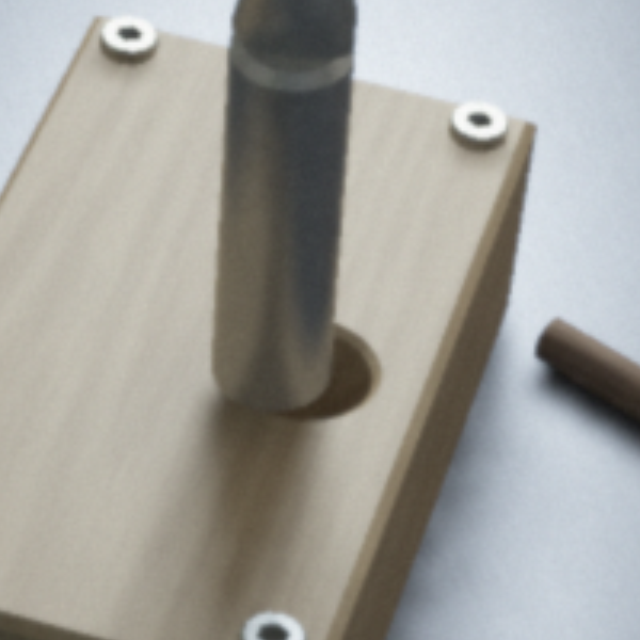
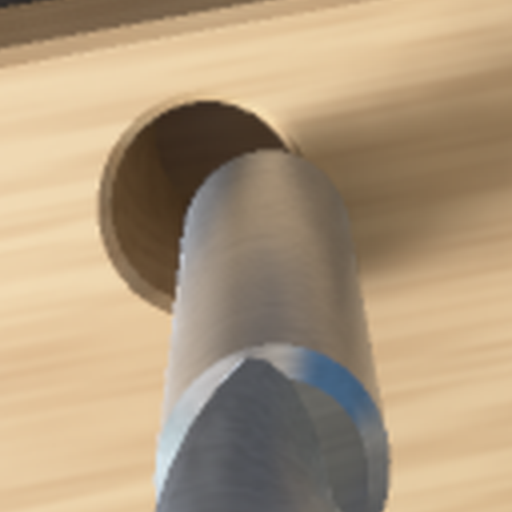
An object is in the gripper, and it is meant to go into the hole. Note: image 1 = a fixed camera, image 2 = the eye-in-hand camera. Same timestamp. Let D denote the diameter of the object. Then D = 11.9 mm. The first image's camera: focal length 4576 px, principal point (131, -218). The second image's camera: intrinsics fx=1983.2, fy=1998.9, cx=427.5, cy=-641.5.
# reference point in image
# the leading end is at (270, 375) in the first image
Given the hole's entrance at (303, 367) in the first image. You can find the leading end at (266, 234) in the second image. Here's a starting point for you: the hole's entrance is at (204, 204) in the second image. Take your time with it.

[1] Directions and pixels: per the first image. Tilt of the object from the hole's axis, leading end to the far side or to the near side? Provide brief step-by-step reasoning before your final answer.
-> If it were straight, the object would be seen about 49° from end-on
It's seen about 44° from end-on
Its rear end leans 49 - 44 = 5° to the near side, so its leading end points to the far side
Answer: far side

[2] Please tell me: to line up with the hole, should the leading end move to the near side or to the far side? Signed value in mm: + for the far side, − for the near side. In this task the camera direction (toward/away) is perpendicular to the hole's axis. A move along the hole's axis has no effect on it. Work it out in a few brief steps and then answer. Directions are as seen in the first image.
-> The first image: leading end at (270, 375), hole at (303, 367)
The second image: leading end at (266, 234), hole at (204, 204)
Let g be the gap along the axis, d the offset away from the first image's camera, and s the offset to the right in the first image
s ≈ -3.2 mm
In the first image it looks -1.3 mm out along the axis: 0.75 g + 0.66 d = -1.3
In the second image it looks 4.9 mm across the axis (right is positive): -0.71 d - 0.7 s = 4.9
Solving: g = 1.6 mm, d = -3.7 mm
Answer: 3.7

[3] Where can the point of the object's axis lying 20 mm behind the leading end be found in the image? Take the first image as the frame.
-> (279, 229)

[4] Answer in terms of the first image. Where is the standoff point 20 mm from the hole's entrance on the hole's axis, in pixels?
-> (323, 212)

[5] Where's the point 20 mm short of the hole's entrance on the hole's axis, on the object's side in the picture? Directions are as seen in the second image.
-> (169, 284)

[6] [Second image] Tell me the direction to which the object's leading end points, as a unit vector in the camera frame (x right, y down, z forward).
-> [-0.09, 0.16, 0.98]

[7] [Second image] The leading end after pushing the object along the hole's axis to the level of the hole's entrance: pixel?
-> (268, 228)

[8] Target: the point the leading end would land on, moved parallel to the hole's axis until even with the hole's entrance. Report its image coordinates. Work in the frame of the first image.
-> (268, 388)

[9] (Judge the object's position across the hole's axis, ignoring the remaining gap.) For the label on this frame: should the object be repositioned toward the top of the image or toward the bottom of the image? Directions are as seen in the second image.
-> Top

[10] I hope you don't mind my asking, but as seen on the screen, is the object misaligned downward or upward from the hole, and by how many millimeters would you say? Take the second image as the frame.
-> Downward, 1.6 mm
